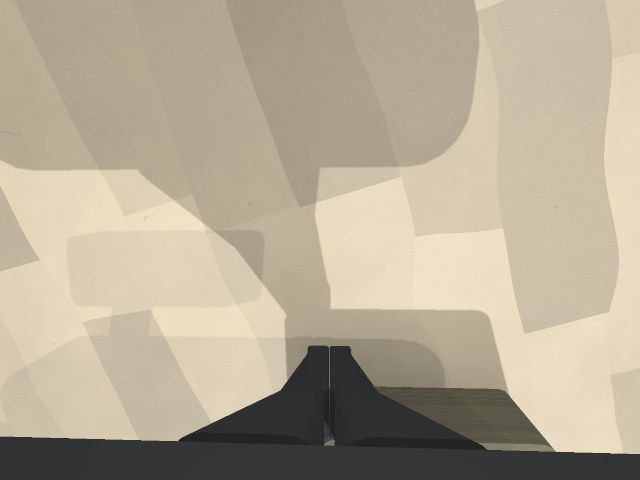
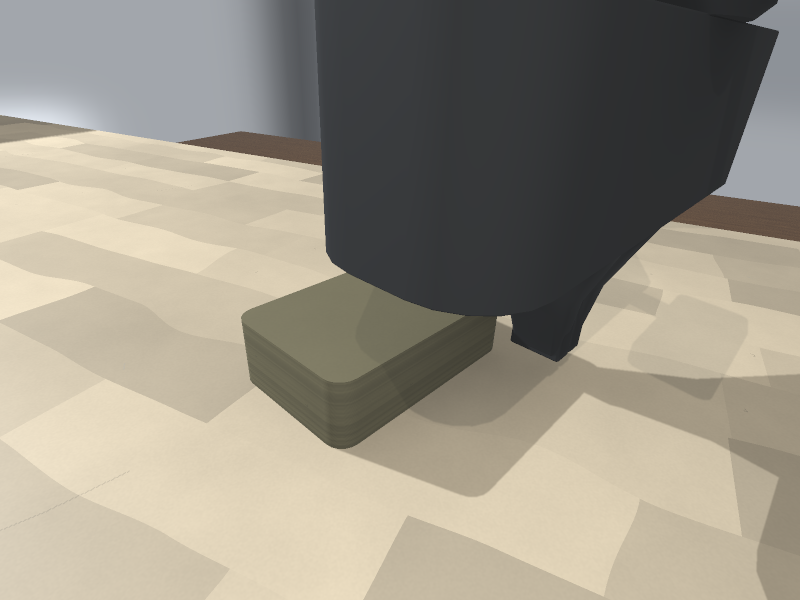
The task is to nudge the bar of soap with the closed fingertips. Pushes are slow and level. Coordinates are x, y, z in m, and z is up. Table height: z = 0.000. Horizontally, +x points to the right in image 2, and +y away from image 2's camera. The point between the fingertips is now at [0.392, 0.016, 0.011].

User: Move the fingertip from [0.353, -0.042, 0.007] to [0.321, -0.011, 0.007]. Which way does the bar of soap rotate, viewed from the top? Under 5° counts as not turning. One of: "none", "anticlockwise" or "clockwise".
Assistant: clockwise
